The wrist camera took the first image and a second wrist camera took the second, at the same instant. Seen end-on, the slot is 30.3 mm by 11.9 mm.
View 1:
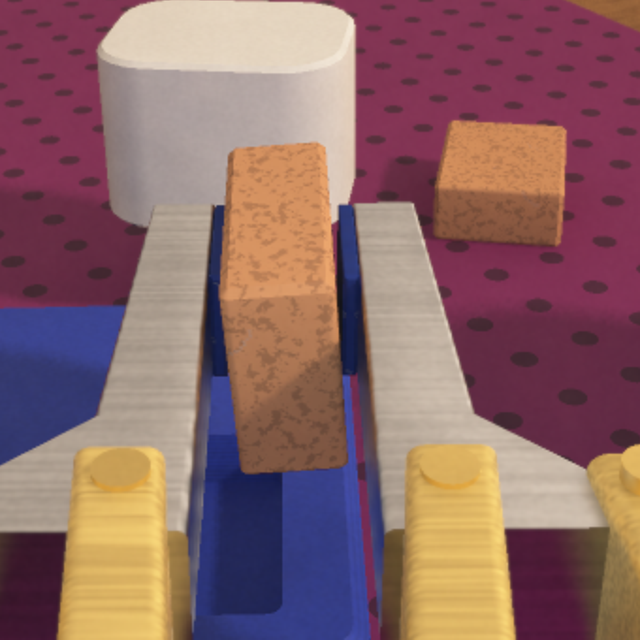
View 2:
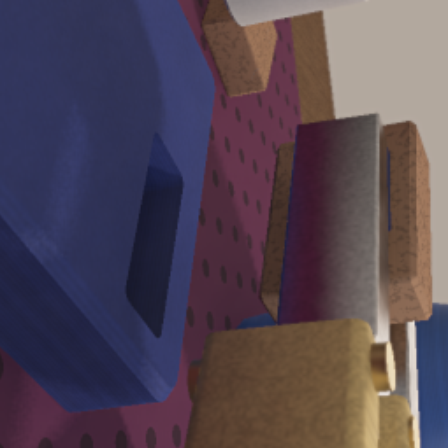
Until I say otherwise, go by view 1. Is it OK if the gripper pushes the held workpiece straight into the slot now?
No. Swing the held workpiece's rear end 3° right and 3° to the far side, pivoting on its leading end. Move the held workpiece 7.6 mm left and 1.5 mm to the near side. Then guide it straight in.
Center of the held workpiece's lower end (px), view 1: (293, 385)
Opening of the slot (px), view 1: (228, 516)
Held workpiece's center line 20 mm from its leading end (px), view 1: (277, 224)
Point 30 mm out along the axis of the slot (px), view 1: (215, 280)
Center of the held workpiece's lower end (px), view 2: (279, 236)
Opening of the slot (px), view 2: (157, 231)
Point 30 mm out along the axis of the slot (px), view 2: (361, 198)
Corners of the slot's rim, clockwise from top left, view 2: (155, 128), (184, 179), (160, 342), (124, 295)
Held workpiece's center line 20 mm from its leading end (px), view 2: (411, 216)
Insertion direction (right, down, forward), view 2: [-0.97, 0.15, 0.19]
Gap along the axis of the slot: 15.9 mm
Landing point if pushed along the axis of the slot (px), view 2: (178, 252)
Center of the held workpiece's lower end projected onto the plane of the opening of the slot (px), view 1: (296, 505)
